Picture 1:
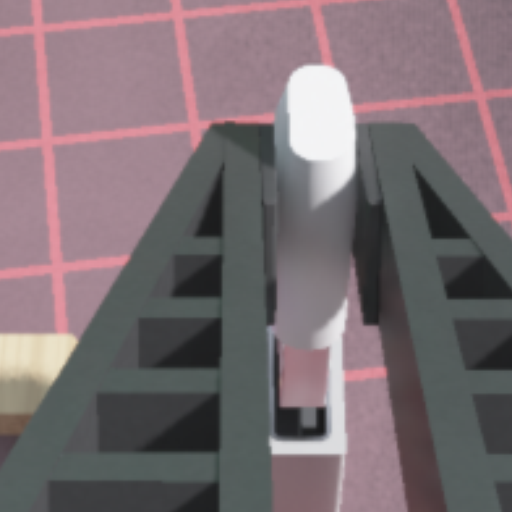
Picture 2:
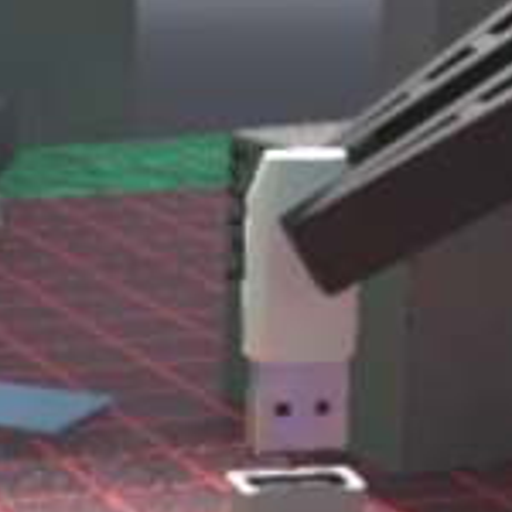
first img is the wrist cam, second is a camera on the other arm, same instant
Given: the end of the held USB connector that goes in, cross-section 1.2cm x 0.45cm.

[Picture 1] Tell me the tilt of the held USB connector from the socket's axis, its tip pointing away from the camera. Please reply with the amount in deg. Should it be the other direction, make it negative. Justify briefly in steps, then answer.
If it were straight, the held USB connector would be seen about 31° from end-on
It's seen about 31° from end-on
Its upper end leans 31 - 31 = 0°
Answer: 0
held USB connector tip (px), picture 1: (301, 353)
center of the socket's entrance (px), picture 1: (299, 378)
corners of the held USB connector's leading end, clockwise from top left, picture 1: (278, 300), (322, 300), (325, 408), (279, 408)
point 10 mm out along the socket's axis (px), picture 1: (303, 324)
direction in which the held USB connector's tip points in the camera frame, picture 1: [-0.03, 0.72, 0.69]
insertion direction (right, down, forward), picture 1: [-0.02, 0.72, 0.69]
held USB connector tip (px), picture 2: (295, 446)
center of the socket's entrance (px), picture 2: (295, 480)
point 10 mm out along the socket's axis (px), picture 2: (298, 406)
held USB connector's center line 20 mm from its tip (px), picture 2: (300, 296)
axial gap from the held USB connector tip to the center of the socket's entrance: 4.6 mm
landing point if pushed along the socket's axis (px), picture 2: (294, 480)
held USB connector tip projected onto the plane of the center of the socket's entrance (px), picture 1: (299, 377)
